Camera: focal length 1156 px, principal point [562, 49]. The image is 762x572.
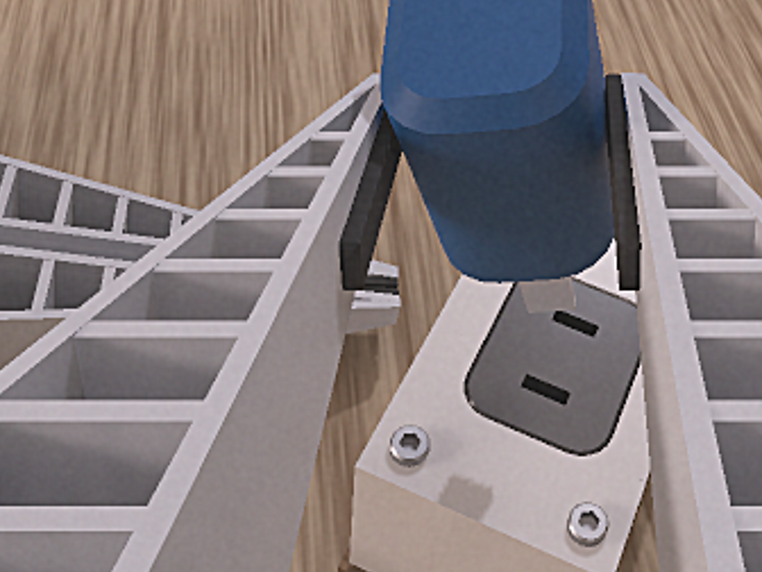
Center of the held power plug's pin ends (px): [552, 264]
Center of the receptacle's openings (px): [561, 355]
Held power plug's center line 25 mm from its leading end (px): [524, 160]
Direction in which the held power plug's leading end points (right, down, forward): [0.13, 0.63, 0.76]
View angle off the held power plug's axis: 30°
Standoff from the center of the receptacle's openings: 24.6 mm
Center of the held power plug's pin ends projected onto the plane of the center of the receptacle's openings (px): [529, 363]
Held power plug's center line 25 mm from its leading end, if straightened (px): [582, 139]
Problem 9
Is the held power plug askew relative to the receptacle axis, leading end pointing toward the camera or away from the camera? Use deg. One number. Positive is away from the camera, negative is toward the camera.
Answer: 11
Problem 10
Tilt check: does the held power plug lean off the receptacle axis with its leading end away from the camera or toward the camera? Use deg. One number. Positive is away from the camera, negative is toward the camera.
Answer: 11
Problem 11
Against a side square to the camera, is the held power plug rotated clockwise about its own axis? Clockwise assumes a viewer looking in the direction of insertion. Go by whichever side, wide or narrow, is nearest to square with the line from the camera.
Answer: Yes
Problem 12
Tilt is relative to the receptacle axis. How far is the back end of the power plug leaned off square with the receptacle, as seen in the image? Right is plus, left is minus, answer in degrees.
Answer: -14°
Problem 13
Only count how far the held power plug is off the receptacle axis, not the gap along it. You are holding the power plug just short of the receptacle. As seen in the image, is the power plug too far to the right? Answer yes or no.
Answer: No
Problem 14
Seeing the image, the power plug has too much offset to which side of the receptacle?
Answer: The left
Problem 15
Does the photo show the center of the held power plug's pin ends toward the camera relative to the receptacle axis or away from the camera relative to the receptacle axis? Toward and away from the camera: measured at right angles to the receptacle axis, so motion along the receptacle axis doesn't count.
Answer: Toward
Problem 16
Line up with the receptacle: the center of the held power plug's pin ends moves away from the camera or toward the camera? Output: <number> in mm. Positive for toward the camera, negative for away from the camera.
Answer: -2.8
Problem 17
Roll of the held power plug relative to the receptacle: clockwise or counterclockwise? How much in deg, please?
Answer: Counterclockwise, 21°
